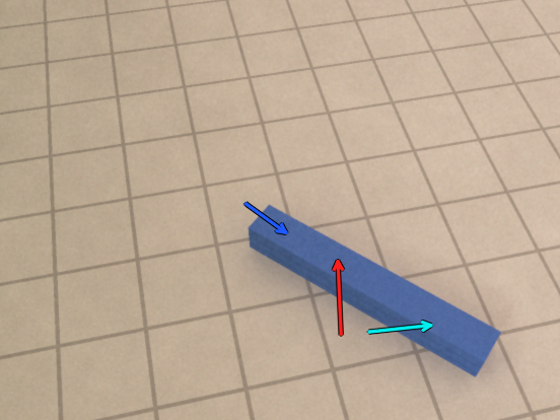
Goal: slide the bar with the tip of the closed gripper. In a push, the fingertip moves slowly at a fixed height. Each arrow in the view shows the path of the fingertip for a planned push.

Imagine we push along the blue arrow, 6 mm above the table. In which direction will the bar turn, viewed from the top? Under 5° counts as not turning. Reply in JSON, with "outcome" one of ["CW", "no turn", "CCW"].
{"outcome": "no turn"}
